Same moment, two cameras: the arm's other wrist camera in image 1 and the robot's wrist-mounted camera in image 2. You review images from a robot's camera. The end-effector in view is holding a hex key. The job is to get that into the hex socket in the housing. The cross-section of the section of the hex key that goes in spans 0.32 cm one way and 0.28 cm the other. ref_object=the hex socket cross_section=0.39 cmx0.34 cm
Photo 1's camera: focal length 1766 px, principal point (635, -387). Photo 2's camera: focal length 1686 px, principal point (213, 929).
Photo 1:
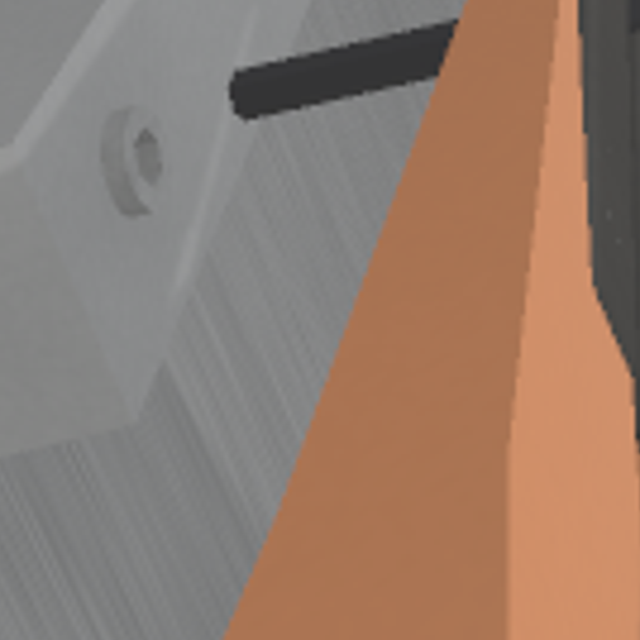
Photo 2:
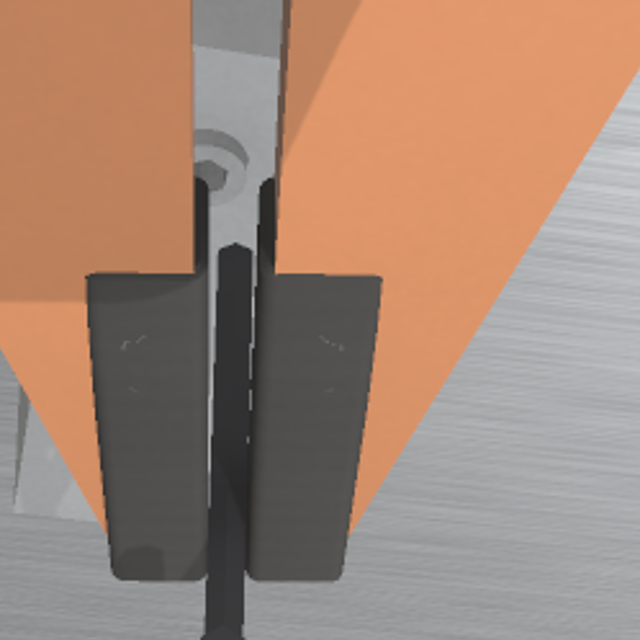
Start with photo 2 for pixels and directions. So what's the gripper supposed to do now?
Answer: Twist the hex key 11° clockwise, as seen from its rear end. Shift the hex key 2 mm left. Then slide it straight in.
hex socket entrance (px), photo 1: (148, 157)
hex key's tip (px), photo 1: (236, 96)
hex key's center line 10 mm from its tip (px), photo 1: (389, 61)
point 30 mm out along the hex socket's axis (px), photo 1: (602, 39)
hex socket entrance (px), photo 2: (204, 177)
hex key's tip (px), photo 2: (235, 255)
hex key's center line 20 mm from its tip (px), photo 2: (228, 479)
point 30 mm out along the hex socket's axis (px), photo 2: (201, 515)
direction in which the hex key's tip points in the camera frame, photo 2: [0.03, -0.95, 0.31]
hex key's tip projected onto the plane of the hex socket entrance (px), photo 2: (236, 181)
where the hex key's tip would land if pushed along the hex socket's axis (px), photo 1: (134, 123)

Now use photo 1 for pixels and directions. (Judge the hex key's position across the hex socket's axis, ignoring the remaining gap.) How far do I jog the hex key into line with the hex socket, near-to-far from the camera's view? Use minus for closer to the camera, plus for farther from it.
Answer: +1 mm
